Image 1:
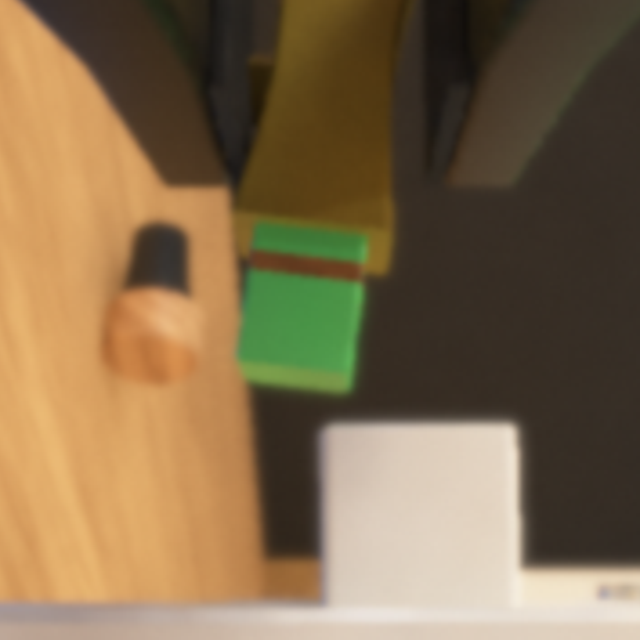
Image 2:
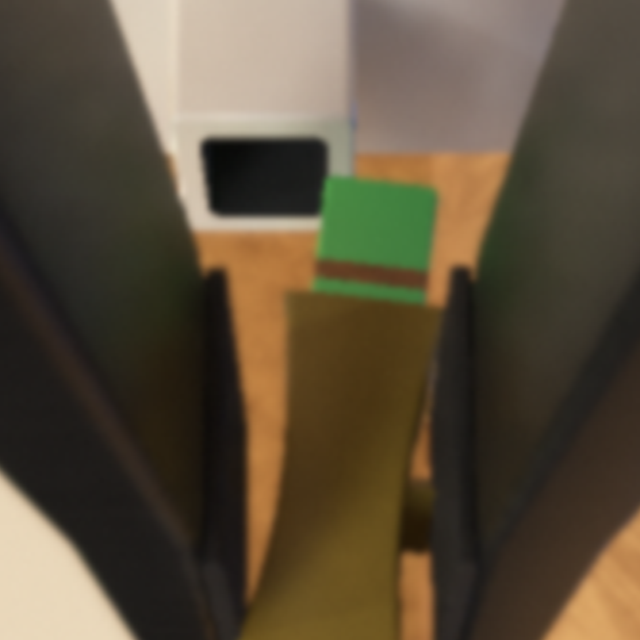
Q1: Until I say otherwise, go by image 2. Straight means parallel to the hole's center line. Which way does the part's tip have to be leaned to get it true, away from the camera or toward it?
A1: Away
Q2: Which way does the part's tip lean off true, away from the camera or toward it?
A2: Toward
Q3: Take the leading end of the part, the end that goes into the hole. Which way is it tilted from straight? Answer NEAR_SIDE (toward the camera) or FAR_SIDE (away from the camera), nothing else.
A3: NEAR_SIDE
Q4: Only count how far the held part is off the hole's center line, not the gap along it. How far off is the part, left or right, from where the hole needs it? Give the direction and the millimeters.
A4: 10.8 mm right
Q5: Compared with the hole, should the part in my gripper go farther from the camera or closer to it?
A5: It should go farther from the camera.
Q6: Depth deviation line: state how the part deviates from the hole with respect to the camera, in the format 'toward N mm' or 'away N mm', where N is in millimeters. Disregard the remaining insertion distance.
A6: toward 2.3 mm
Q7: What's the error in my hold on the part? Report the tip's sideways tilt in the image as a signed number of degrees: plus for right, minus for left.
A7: 8°
